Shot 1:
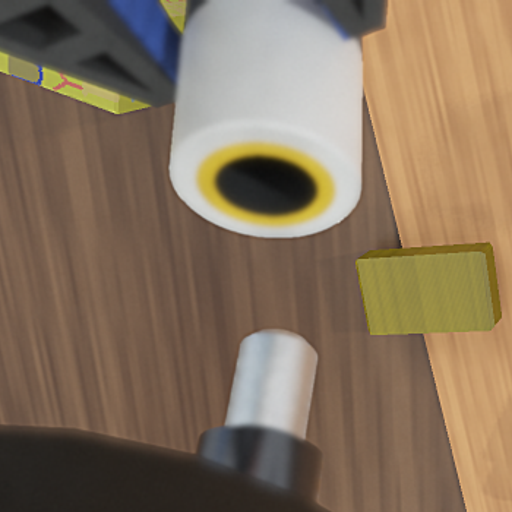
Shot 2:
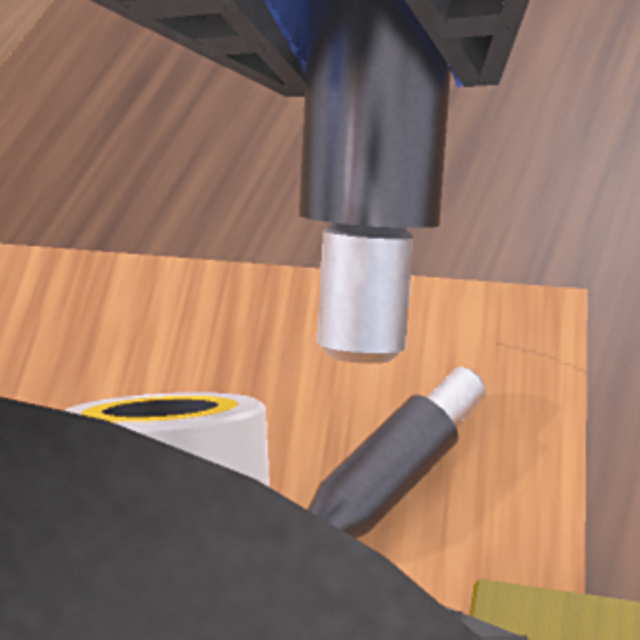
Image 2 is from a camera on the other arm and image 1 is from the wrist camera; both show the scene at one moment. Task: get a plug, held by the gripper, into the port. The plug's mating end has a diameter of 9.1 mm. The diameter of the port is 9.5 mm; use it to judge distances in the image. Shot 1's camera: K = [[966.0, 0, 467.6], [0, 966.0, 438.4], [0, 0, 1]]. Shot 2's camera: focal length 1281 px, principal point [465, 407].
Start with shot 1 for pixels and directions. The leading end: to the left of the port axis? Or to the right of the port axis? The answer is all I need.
right
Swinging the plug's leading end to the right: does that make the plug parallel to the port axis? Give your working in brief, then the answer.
Leading end at [281, 341]
10 mm back along its center line: [267, 418]
If it were straight, that would be at [277, 418]
The difference has a component of 10.2 px to the left
At about 8.81 px/mm, that's 10.2 / 8.81 = 1.2 mm
Its rear end leans asin(1.2 / 10) = 7° that way, so its leading end points to the right
Answer: no
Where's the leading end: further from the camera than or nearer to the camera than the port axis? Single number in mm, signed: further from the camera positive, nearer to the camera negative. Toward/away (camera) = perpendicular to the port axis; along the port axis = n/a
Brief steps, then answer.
Shot 1: leading end at [281, 341], port at [266, 186]
Shot 2: leading end at [360, 357], port at [160, 408]
Let g be the gap along the axis, d the offset away from shot 1's camera, and s the offset to the right in shot 1
s ≈ 2.2 mm
In shot 1 it looks 17.8 mm out along the axis: 0.81 g + 0.59 d - 0.01 s = 17.8
In shot 2 it looks 20.3 mm across the axis (right is positive): 0.74 d - 0.67 s = 20.3
Solving: g = 0.6 mm, d = 29.4 mm
Answer: 29.4
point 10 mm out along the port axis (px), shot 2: [152, 287]
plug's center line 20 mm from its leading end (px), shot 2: [373, 159]
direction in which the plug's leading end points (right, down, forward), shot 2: [-0.08, 0.97, 0.21]
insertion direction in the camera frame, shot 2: [0.03, 0.99, 0.17]
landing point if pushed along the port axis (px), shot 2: [360, 362]
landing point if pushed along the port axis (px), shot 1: [281, 338]
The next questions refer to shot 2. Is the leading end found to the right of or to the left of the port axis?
right
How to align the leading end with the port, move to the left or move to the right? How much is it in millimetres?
18.4 mm left
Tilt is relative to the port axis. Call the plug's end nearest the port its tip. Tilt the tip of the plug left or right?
Right
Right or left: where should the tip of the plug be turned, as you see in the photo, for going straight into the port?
right
